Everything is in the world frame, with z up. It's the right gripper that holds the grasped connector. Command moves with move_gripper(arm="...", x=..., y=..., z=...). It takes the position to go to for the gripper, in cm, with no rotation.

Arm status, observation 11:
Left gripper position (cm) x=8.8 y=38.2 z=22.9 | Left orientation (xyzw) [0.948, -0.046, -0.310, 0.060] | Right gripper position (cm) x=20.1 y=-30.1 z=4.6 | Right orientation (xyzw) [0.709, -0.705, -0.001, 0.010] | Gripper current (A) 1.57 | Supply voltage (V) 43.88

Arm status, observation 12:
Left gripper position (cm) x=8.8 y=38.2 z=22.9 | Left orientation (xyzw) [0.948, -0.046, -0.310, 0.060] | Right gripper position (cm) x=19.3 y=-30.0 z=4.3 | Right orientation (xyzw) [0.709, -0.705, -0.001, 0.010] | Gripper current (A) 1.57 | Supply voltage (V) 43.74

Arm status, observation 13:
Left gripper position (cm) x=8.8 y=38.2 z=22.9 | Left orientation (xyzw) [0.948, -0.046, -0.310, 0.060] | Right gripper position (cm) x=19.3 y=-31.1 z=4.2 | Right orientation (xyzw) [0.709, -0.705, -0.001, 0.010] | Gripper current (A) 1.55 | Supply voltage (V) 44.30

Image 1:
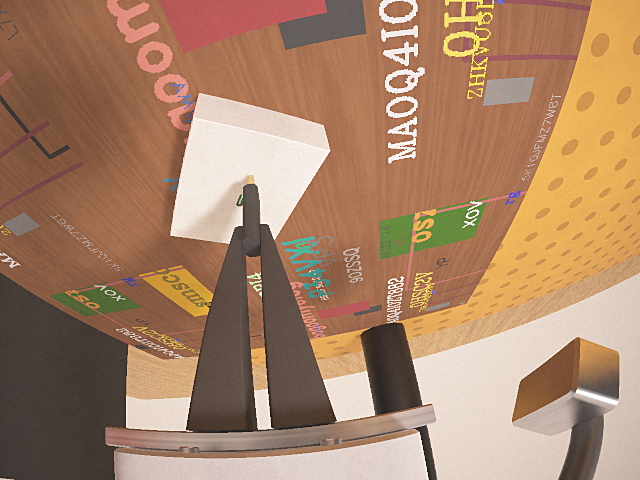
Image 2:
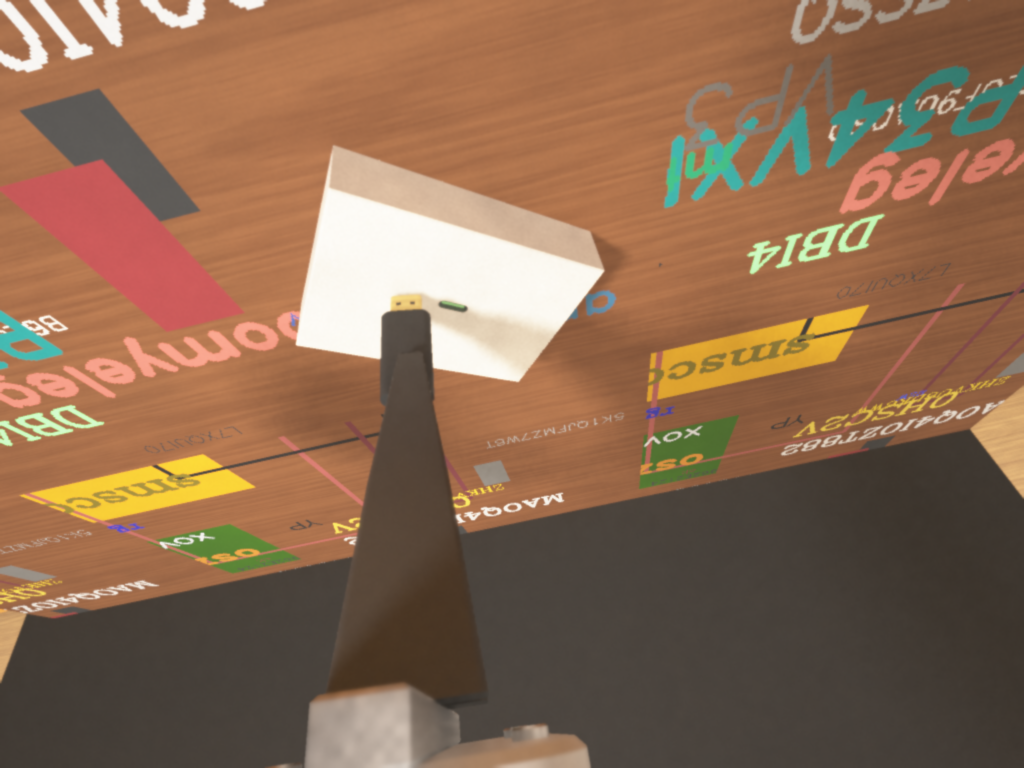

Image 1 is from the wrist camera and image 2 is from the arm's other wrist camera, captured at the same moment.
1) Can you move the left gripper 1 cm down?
move_gripper(arm="left", x=8.8, y=38.2, z=21.9)

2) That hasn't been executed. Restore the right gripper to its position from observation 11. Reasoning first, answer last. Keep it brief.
Now at x=19.3 y=-31.1 z=4.2
Move by x=0.8 y=1.0 z=0.4
x: 19.3 + 0.8 = 20.1
y: -31.1 + 1.0 = -30.1
z: 4.2 + 0.4 = 4.6
Final answer: move_gripper(arm="right", x=20.1, y=-30.1, z=4.6)

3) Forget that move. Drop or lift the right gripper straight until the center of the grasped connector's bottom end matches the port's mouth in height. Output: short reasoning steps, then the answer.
Now at x=19.3 y=-31.1 z=4.2
Move by x=0.0 y=0.0 z=-0.1
x: 19.3 + 0.0 = 19.3
y: -31.1 + 0.0 = -31.1
z: 4.2 - 0.1 = 4.1
Final answer: move_gripper(arm="right", x=19.3, y=-31.1, z=4.1)
